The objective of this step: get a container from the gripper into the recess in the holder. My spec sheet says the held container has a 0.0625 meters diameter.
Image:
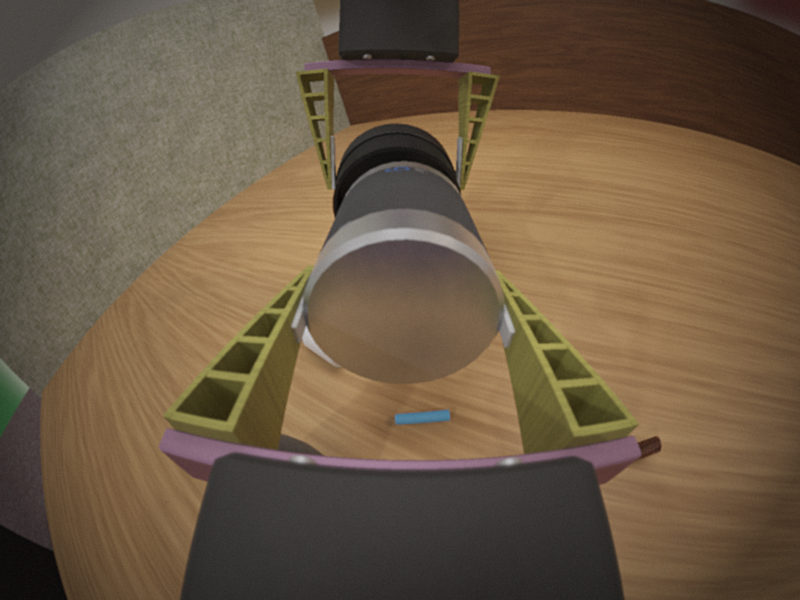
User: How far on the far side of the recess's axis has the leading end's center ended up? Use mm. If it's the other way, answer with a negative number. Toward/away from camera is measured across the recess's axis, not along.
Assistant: -3.1

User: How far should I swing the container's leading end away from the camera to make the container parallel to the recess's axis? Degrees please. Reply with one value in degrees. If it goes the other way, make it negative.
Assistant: -8

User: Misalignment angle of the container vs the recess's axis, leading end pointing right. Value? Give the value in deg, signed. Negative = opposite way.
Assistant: 2

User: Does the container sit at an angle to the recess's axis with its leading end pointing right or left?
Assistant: Right
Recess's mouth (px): (397, 207)
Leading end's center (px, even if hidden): (403, 221)
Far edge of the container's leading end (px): (406, 270)
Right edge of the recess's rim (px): (458, 204)
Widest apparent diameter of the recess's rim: 122 px
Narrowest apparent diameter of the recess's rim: 104 px
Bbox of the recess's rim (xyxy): [336, 151, 458, 254]
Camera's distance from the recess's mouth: 17.6 cm
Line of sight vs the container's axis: 24 degrees
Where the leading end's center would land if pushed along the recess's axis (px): (401, 202)
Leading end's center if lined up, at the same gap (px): (398, 227)
